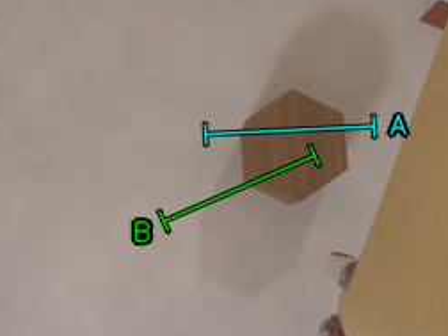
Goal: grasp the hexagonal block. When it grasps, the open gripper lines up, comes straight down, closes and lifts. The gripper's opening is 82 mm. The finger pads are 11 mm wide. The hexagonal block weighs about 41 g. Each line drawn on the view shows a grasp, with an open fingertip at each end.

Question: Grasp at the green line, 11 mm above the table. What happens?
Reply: A finger hits the hexagonal block on the way in.
